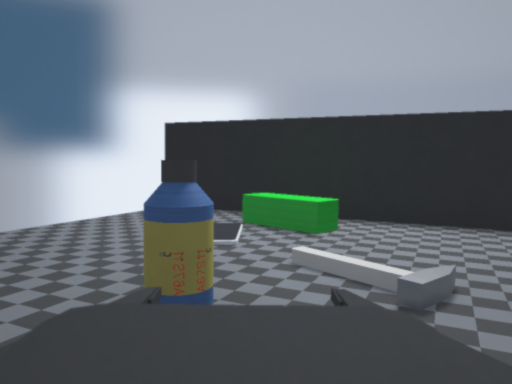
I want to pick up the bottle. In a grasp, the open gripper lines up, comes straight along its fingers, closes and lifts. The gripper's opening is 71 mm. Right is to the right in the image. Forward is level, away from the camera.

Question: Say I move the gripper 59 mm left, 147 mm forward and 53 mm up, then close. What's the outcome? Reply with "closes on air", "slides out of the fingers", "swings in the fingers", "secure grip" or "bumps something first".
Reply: slides out of the fingers

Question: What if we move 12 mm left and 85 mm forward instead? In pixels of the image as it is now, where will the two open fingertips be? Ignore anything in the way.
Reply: (173, 247) and (286, 249)

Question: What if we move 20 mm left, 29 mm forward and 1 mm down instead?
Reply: (135, 274) and (280, 276)

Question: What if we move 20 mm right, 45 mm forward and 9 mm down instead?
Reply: (219, 281) and (352, 282)

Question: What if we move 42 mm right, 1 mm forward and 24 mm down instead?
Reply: (261, 347) and (427, 349)
